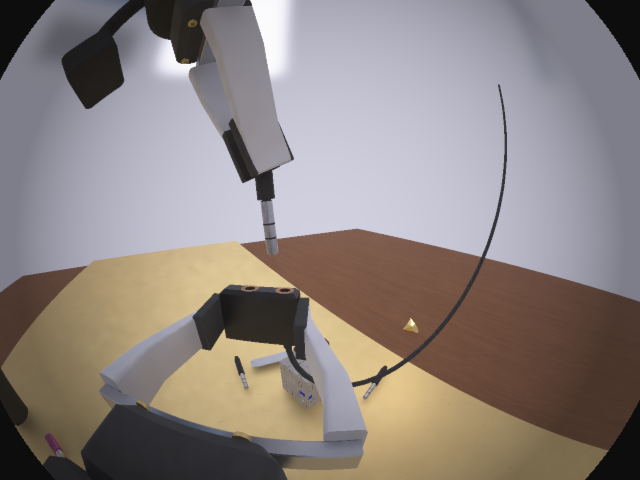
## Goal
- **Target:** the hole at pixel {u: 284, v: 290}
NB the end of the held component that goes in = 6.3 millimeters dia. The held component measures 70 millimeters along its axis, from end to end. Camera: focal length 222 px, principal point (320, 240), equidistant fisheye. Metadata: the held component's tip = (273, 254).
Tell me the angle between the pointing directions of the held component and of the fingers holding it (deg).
18

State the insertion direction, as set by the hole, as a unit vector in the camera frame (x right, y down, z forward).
[-0.01, 0.99, 0.12]

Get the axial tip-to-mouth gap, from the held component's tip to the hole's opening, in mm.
23.0

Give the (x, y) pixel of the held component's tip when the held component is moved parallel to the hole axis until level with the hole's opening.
(274, 293)

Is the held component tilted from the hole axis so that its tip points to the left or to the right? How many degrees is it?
6° right

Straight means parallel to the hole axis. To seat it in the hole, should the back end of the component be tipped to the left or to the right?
right

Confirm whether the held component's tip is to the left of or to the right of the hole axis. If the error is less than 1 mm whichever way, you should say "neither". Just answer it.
left

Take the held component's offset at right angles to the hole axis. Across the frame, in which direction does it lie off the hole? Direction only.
left

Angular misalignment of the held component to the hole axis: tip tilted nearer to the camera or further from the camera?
further

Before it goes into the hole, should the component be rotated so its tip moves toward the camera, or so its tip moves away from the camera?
It should be rotated so its tip moves toward the camera.

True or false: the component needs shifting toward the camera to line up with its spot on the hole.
False
